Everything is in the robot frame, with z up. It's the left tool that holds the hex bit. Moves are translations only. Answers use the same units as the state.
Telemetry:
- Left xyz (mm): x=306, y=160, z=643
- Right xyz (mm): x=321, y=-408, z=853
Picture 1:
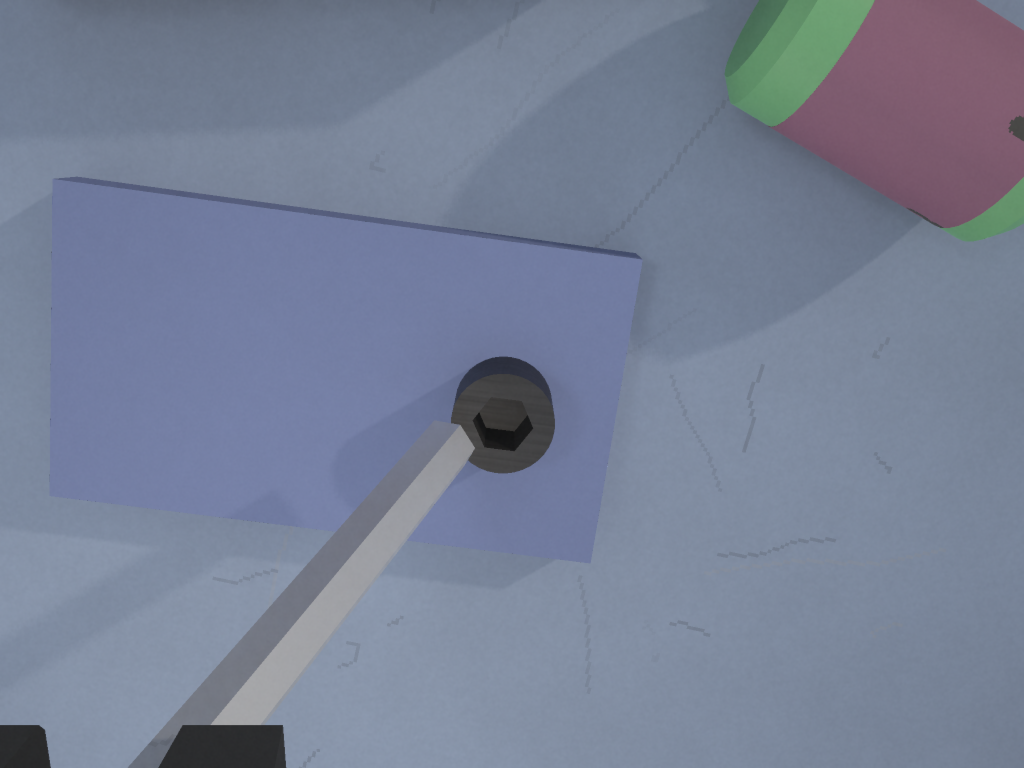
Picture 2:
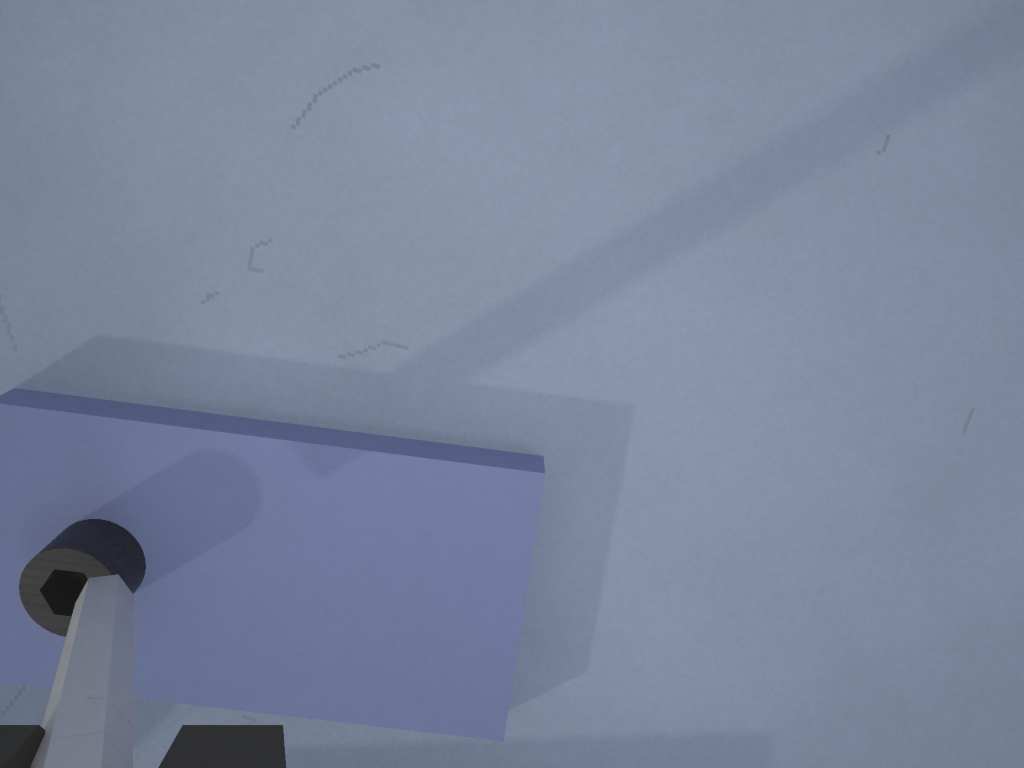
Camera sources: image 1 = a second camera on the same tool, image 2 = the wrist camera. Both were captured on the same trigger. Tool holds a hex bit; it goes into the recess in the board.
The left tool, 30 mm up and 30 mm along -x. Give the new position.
x=276, y=160, z=673
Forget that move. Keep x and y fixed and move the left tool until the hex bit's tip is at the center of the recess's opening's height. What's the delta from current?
x=0, y=0, z=-3
